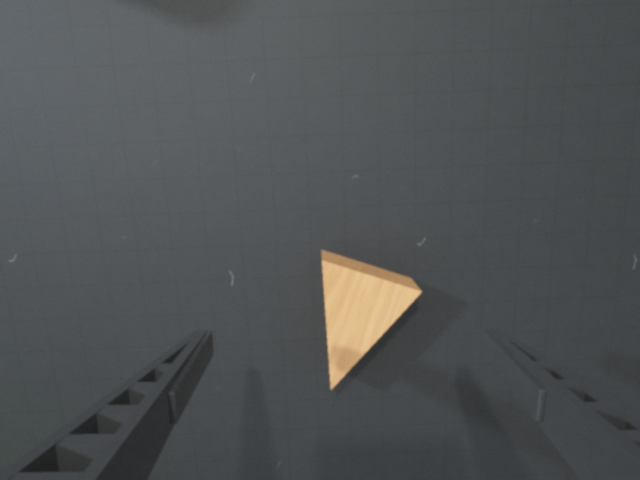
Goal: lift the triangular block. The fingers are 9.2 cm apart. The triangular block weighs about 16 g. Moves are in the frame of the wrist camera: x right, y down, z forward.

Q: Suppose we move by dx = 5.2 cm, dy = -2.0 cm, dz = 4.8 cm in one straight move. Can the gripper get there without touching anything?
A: No.
